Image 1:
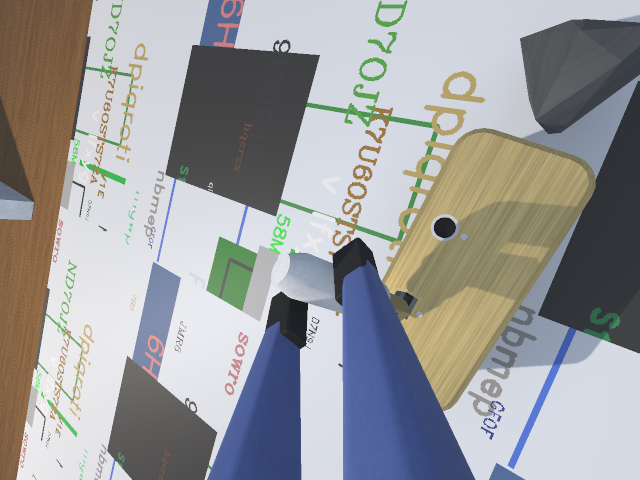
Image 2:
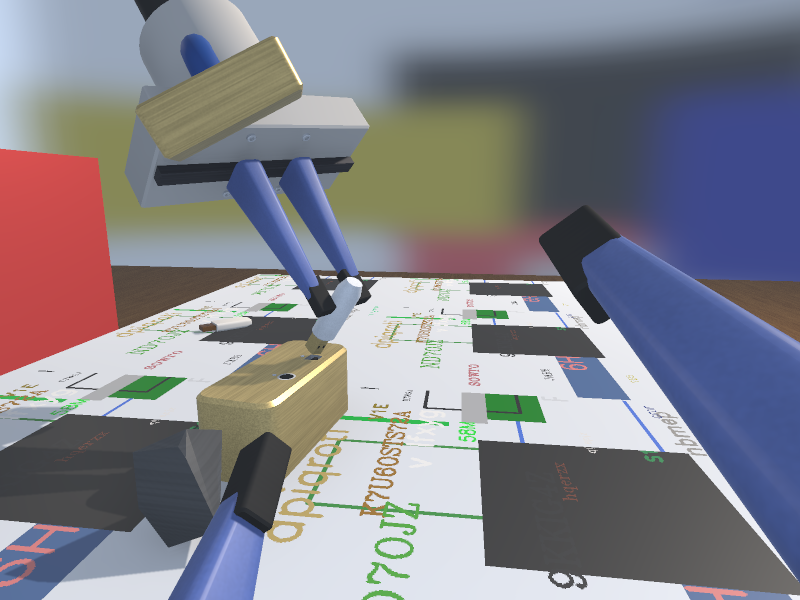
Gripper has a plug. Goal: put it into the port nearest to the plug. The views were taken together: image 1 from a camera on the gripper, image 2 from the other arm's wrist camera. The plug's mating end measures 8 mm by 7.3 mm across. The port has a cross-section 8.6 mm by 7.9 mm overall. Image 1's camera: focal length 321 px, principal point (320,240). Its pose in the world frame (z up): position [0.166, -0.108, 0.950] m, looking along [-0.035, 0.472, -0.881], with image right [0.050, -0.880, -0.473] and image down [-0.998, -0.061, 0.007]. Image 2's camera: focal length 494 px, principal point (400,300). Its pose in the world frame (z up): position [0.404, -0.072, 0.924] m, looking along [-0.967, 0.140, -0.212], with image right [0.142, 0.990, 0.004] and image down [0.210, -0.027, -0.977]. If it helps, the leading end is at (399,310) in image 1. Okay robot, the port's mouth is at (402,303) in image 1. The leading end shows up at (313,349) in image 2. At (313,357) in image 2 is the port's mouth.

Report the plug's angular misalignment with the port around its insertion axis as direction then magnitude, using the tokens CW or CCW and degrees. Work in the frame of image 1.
CW 28
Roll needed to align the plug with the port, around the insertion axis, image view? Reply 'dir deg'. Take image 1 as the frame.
ccw 28
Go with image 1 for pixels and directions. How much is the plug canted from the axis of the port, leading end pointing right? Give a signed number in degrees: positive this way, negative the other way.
26
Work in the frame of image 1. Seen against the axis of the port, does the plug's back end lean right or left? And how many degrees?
left, 26°
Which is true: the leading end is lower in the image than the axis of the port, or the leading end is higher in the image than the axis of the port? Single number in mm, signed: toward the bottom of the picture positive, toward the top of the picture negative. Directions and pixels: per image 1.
1.8
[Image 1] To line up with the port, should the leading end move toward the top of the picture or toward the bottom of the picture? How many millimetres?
up, 1.8 mm
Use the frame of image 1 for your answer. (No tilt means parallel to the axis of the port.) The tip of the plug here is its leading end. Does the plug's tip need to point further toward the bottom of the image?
No
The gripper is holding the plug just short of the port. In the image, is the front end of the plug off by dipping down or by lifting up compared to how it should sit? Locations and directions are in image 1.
down
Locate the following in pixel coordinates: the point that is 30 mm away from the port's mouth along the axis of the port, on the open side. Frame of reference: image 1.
(375,323)
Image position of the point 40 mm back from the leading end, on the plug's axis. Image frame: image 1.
(306,278)
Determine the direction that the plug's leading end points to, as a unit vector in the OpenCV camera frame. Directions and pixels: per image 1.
[0.78, 0.34, 0.52]
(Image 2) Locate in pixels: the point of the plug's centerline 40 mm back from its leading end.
(346,294)
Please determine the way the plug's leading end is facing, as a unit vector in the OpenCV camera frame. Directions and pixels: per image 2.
[-0.51, 0.75, 0.42]
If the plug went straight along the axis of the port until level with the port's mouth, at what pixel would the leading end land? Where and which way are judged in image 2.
(313,356)
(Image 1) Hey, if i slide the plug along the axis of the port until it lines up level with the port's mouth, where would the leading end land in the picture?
(402,308)
